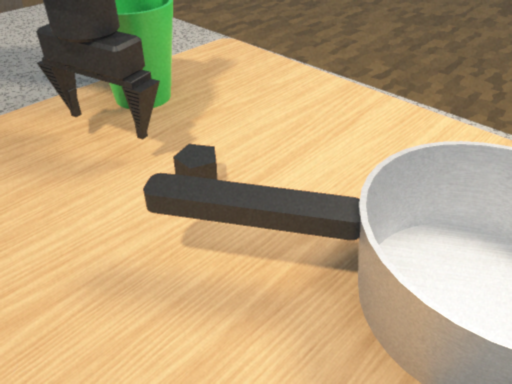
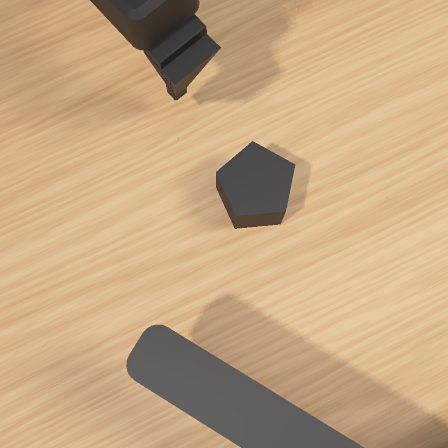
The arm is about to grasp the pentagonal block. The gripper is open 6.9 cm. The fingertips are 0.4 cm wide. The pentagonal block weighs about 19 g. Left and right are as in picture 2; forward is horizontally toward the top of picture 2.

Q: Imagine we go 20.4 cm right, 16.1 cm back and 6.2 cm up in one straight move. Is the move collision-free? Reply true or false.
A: true
